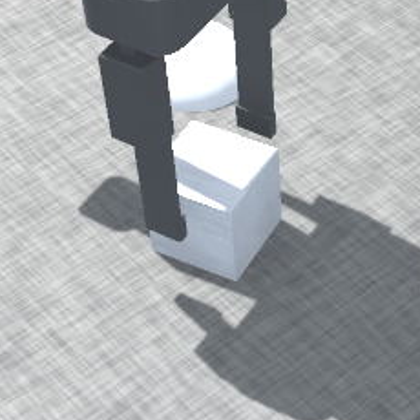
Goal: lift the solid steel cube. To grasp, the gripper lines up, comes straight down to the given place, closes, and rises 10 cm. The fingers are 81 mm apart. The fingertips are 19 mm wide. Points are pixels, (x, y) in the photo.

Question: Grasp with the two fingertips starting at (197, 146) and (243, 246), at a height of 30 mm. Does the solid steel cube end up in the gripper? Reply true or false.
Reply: true
